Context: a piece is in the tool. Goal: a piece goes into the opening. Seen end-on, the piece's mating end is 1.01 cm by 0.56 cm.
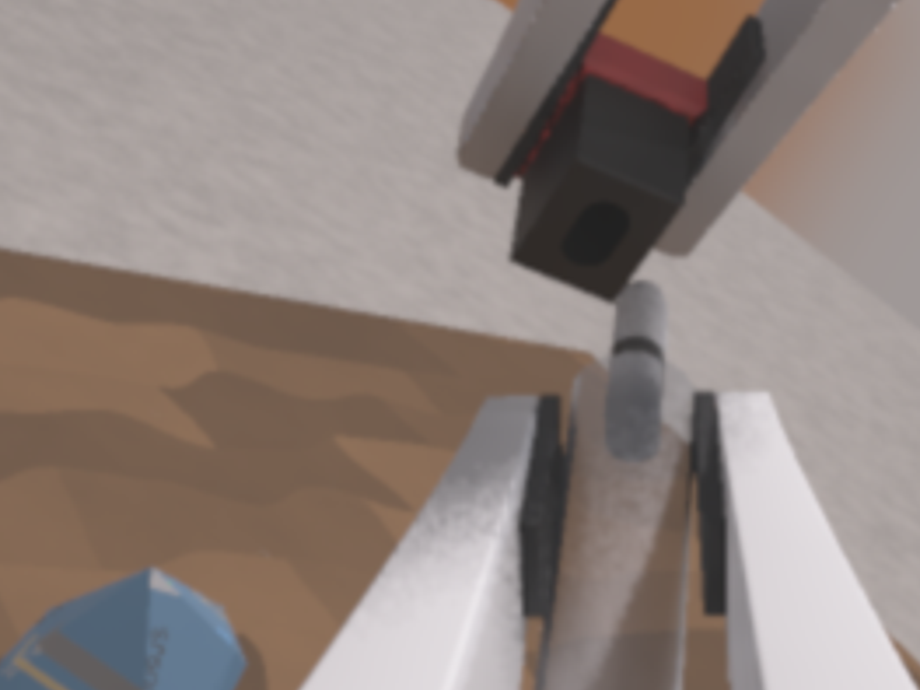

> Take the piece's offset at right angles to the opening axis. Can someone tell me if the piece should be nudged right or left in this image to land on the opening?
It should be nudged left.

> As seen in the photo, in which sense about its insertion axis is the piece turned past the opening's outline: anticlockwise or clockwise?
anticlockwise

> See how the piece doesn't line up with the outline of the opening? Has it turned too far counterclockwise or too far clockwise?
counterclockwise

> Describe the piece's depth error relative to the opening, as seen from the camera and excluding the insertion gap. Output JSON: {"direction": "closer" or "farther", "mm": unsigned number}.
{"direction": "farther", "mm": 1.0}
